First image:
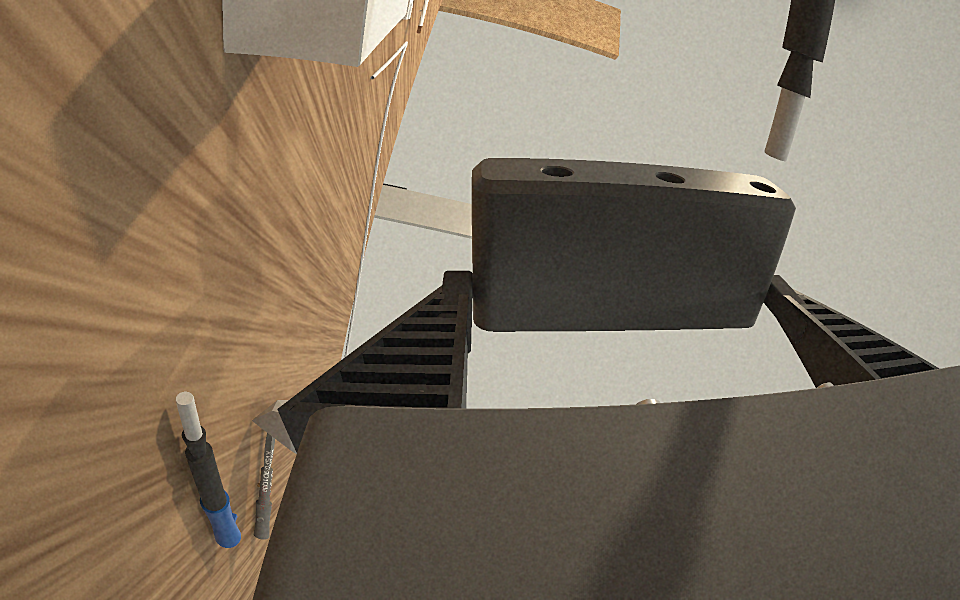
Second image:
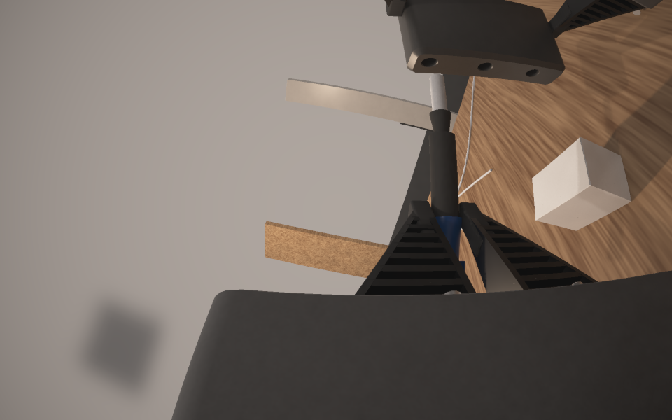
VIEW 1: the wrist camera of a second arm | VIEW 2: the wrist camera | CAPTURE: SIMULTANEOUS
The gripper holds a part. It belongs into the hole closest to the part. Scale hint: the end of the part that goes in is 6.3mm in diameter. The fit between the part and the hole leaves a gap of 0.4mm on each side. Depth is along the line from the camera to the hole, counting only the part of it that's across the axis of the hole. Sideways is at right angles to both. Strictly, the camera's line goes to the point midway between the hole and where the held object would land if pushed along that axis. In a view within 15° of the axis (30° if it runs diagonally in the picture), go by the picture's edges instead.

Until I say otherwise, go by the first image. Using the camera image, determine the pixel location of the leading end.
(775, 156)
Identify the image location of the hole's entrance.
(763, 187)
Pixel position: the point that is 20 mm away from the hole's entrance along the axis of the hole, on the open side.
(779, 115)
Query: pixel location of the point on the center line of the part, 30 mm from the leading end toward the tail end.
(804, 44)
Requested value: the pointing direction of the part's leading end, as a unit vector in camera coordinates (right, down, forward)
[-0.08, 0.80, 0.59]
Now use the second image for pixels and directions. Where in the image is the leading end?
(436, 77)
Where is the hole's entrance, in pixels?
(429, 62)
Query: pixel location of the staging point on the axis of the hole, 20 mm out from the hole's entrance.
(436, 101)
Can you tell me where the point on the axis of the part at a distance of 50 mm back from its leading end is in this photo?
(444, 192)
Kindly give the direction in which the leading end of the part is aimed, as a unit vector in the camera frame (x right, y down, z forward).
[0.03, -0.99, 0.13]
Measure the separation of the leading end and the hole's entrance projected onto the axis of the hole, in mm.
10 mm
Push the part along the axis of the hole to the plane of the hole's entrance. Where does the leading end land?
(432, 59)
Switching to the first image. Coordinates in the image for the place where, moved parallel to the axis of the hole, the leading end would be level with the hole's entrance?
(766, 191)
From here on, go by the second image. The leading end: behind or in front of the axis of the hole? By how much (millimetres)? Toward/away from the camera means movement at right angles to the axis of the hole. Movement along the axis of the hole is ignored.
In front, 3 mm
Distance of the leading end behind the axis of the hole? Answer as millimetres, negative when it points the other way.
-3
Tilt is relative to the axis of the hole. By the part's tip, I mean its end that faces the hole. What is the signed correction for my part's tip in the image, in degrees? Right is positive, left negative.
-3.8°
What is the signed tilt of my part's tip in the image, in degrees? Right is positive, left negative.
3.8°
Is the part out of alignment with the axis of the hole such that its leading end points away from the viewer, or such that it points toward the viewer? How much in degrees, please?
Away, 2.5°
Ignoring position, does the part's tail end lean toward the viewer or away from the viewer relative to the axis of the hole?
Toward
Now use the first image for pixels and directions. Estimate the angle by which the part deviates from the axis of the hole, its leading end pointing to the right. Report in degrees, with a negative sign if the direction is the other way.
-4.2
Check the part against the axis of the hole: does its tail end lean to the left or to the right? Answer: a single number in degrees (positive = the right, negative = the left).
+4.2
